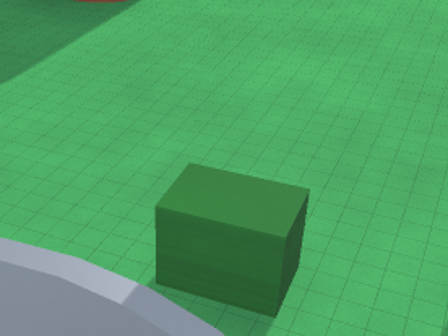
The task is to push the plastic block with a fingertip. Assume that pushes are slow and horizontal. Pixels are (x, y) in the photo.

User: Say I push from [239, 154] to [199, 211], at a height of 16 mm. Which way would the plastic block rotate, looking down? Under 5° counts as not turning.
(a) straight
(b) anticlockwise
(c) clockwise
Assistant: b
